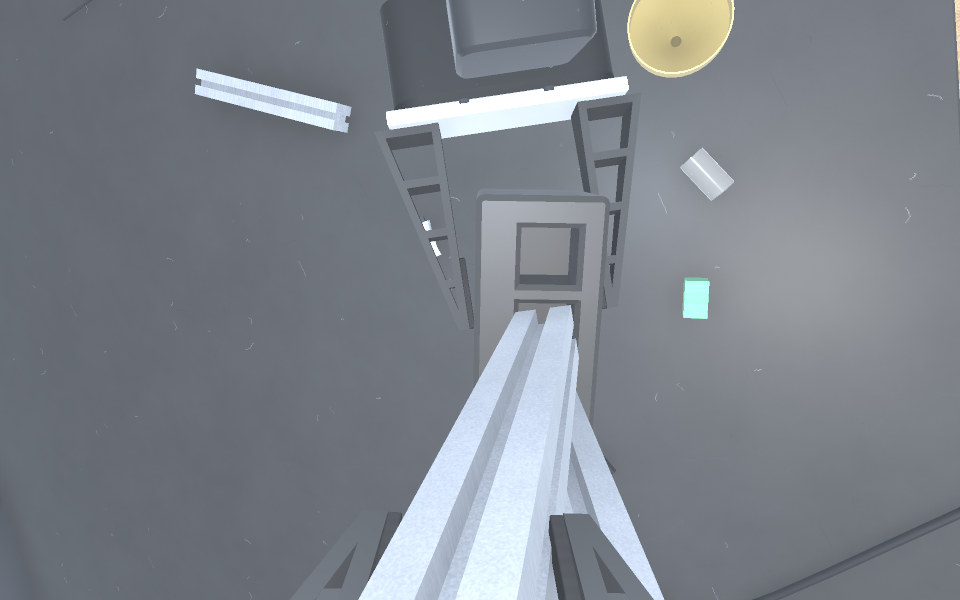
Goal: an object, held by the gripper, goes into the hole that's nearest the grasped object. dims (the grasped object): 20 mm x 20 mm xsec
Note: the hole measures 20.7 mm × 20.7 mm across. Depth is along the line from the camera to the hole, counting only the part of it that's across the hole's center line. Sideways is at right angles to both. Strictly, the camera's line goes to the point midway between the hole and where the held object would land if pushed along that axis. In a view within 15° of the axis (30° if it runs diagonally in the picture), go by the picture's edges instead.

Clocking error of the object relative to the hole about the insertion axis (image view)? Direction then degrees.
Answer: CCW 12 deg
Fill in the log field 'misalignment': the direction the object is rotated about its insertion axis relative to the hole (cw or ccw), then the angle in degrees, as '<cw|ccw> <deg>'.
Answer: ccw 12
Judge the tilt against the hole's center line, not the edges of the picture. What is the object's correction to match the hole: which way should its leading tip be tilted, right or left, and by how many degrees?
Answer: Left, 11 degrees
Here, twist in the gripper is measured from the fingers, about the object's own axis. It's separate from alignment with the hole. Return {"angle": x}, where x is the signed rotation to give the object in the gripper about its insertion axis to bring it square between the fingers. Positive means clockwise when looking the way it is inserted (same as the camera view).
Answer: {"angle": 12}
